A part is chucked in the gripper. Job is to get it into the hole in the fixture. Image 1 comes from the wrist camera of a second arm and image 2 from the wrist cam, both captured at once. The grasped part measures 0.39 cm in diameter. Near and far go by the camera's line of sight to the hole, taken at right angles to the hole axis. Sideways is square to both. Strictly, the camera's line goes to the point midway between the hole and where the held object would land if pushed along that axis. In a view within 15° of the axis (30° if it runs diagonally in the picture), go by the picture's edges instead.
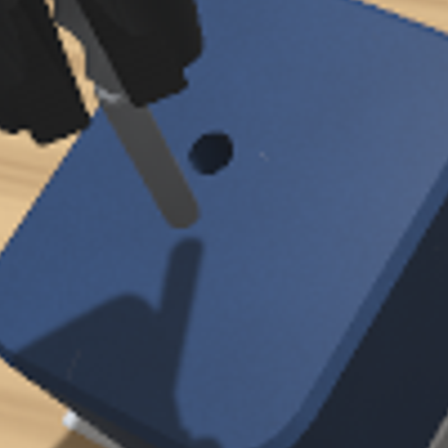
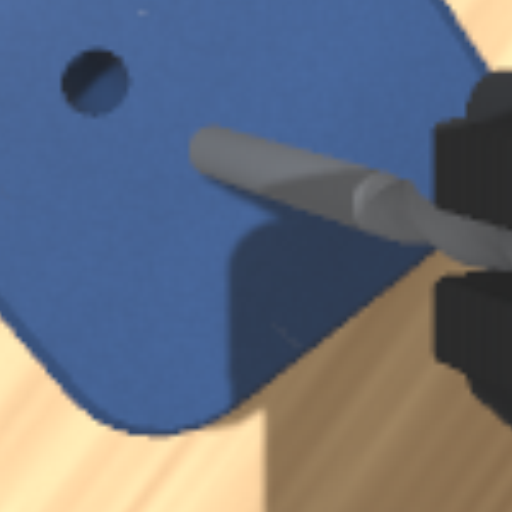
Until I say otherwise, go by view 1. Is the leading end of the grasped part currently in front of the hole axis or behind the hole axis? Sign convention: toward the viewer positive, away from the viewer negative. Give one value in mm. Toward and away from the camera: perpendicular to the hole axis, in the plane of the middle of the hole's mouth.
6.7
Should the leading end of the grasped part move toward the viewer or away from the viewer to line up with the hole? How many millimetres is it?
Away, 6.7 mm
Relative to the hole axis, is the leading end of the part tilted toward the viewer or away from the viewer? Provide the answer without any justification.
Away
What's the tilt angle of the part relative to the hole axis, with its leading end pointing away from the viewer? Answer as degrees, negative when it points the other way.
8
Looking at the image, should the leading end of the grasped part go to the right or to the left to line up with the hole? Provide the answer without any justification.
Right
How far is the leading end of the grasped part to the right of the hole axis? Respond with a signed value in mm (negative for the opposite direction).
-6.7
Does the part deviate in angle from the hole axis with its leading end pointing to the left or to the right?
Left
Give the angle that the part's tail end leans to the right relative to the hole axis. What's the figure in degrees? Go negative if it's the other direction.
7
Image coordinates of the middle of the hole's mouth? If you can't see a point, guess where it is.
(211, 153)
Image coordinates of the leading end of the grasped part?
(182, 214)
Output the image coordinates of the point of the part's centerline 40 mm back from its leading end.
(81, 25)
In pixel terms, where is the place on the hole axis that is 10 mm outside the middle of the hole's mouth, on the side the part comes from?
(176, 110)
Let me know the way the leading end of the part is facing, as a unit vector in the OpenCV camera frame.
[0.08, 0.40, 0.91]
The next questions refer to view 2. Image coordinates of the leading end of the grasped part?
(210, 150)
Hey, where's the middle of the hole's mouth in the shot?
(95, 82)
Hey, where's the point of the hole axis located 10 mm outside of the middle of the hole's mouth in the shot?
(122, 115)
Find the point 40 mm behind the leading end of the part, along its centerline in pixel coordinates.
(472, 230)
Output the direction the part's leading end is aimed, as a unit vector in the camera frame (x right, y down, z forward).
[-0.48, 0.02, 0.88]
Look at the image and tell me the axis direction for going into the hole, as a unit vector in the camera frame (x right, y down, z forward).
[-0.38, -0.13, 0.91]
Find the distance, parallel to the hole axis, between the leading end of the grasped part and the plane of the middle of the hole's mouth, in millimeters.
4.1 mm
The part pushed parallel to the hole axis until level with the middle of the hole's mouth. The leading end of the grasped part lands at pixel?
(197, 136)
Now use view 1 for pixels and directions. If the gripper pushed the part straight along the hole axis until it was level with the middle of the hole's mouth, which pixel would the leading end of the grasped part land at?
(197, 230)
